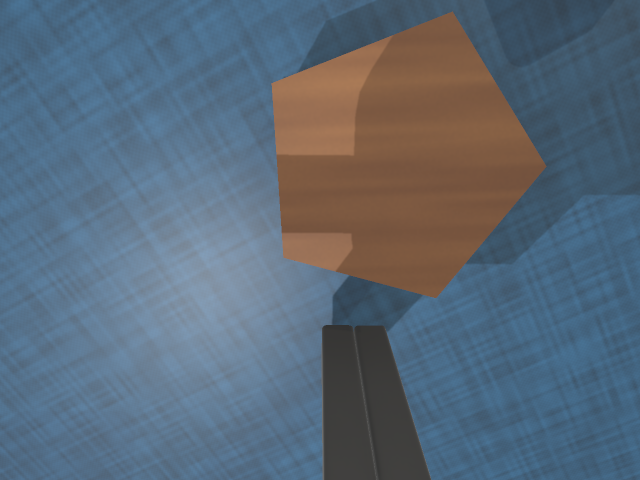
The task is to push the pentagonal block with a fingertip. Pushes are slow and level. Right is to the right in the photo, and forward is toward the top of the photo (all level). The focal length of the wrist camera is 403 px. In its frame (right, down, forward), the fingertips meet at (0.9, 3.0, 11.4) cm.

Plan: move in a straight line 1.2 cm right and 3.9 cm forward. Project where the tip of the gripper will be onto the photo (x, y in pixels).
(403, 212)

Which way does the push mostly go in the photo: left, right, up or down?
up

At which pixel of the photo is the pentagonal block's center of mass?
(383, 161)

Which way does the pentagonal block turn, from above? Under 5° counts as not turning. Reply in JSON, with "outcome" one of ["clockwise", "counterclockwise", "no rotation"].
{"outcome": "counterclockwise"}
